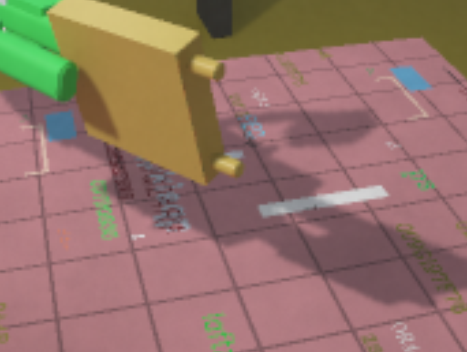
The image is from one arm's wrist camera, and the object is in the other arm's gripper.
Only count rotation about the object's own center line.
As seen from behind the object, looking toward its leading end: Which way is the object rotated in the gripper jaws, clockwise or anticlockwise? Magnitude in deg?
20 degrees clockwise
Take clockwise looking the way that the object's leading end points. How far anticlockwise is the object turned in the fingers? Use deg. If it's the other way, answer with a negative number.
-20
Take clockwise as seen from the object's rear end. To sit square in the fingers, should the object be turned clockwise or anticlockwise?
Anticlockwise
